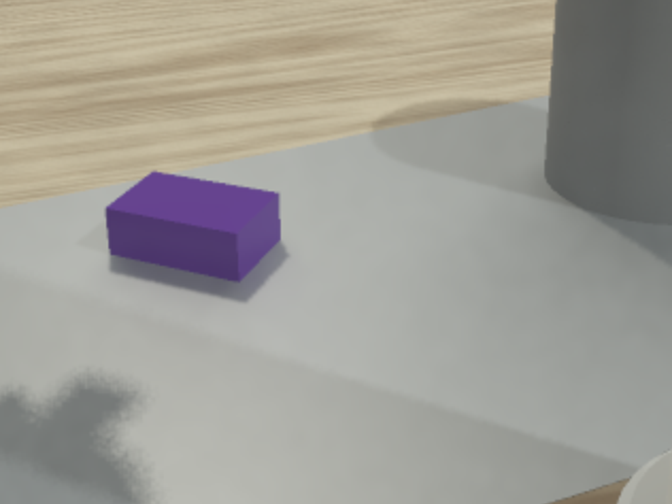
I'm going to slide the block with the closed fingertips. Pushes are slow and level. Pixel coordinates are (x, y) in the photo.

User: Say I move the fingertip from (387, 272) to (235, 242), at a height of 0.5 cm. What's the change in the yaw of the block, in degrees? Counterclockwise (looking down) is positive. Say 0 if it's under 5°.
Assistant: 0
